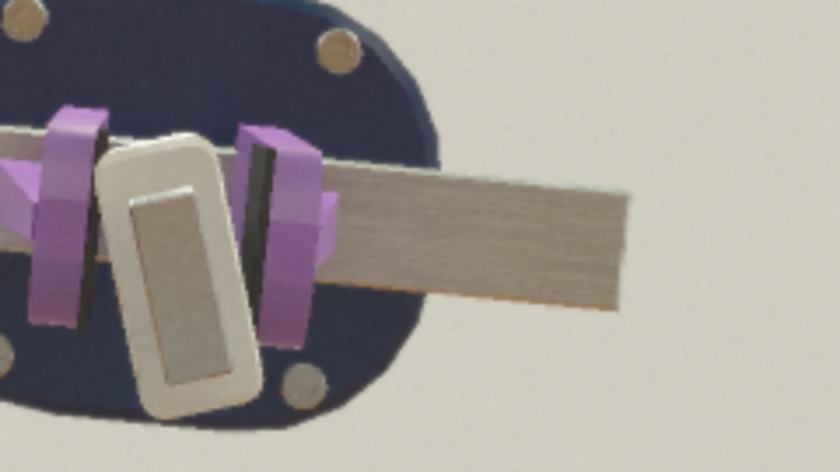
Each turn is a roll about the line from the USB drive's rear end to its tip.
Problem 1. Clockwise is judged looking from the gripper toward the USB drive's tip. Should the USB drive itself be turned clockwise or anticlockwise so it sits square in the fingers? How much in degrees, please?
anticlockwise, 18 degrees
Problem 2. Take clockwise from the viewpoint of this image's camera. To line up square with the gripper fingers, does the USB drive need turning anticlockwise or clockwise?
clockwise
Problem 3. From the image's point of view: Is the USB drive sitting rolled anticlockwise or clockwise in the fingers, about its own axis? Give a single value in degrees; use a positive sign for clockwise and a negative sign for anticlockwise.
-18
